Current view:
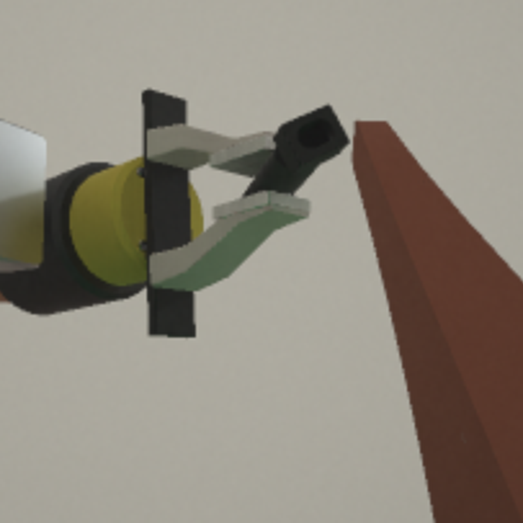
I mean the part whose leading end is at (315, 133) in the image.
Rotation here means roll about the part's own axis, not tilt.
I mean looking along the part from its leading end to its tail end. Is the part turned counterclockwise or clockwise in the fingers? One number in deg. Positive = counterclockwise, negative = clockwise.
24

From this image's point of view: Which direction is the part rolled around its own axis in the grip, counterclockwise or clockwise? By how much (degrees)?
Counterclockwise, 24 degrees
